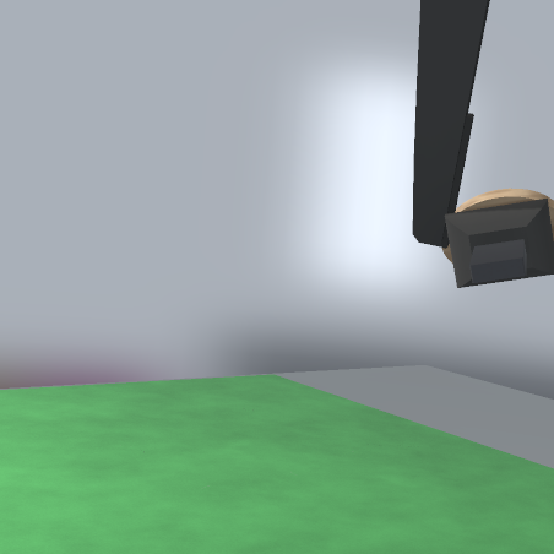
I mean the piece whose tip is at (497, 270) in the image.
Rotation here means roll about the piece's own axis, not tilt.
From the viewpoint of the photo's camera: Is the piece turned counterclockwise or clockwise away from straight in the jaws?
counterclockwise
